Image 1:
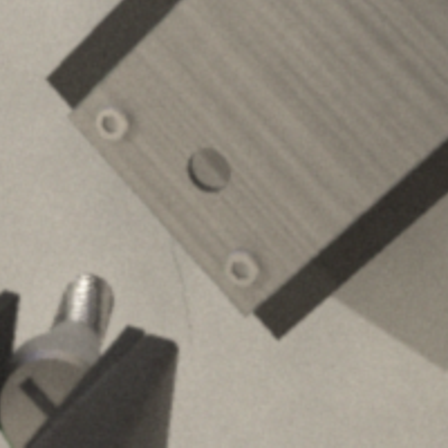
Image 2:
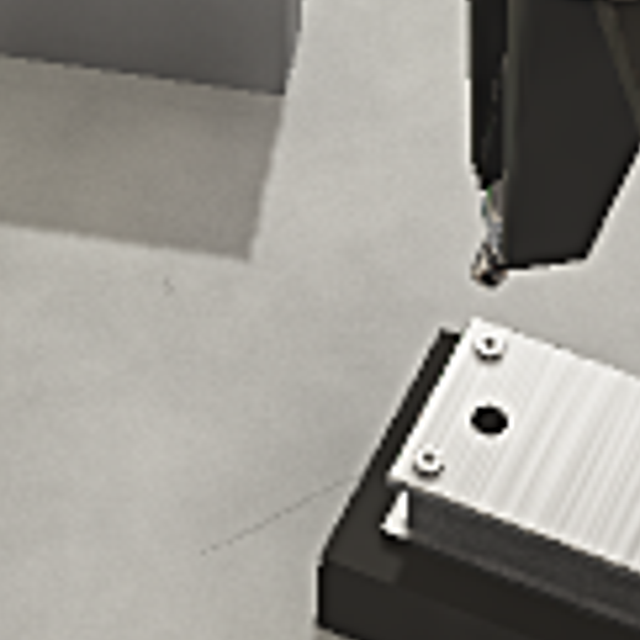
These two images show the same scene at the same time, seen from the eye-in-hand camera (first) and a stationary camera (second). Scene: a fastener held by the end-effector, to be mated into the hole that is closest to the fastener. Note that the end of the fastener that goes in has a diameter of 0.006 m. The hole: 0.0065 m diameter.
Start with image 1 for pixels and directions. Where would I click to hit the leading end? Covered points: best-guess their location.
(89, 297)
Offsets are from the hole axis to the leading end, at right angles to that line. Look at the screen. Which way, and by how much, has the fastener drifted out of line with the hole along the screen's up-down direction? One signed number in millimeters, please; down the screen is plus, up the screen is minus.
+2.1 mm
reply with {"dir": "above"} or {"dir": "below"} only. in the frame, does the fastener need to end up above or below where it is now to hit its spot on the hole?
{"dir": "above"}
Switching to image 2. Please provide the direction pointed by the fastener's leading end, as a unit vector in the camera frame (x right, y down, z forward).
[-0.13, 0.37, 0.92]
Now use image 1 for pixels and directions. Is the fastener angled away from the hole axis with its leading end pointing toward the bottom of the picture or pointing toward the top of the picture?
down
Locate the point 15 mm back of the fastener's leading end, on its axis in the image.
(71, 353)
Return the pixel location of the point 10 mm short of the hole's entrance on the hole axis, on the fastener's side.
(187, 194)
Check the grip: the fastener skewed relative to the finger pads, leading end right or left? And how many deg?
13.6 deg left
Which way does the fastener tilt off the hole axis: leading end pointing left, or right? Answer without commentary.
left
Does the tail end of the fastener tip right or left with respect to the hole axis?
right
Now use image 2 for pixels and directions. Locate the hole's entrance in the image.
(489, 420)
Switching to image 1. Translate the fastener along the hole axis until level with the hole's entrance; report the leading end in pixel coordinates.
(193, 183)
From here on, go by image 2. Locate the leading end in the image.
(487, 273)
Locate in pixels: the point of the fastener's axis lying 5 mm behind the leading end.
(493, 260)
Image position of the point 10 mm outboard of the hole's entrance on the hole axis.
(493, 387)
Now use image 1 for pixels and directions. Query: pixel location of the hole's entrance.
(208, 170)
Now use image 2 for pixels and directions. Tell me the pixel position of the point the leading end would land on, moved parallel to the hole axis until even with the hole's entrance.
(473, 413)
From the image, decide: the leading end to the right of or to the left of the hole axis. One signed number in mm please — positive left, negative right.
2.9
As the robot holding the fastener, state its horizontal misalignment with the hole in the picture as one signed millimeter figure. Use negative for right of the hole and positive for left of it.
+2.9 mm
